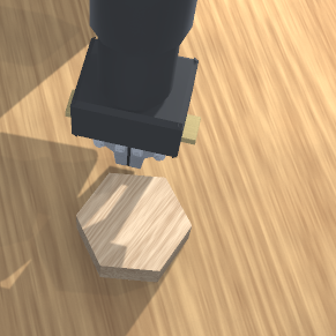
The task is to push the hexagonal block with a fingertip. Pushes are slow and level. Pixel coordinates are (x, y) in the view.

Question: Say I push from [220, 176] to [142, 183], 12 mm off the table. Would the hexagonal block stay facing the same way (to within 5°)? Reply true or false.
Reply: false
